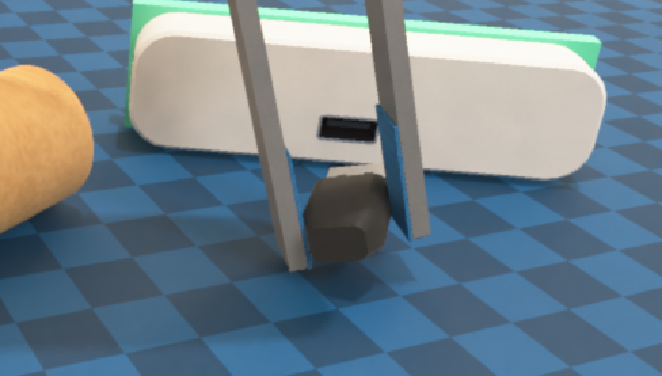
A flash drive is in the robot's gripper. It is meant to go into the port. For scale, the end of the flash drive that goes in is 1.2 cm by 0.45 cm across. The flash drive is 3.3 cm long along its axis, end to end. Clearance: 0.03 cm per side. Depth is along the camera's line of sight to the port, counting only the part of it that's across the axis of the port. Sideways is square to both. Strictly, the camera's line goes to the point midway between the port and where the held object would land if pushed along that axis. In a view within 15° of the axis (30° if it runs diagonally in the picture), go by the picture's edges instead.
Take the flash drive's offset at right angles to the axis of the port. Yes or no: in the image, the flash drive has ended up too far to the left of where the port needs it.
Yes
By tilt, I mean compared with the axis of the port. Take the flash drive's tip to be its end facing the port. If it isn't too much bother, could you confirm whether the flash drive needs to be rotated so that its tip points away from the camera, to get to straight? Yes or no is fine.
No
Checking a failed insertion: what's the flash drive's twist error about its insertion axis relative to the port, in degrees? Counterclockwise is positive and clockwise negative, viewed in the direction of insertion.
18°
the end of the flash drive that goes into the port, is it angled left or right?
right
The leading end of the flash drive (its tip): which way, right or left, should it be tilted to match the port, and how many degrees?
Left, 13°
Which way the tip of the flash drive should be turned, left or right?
It should be turned to the left.
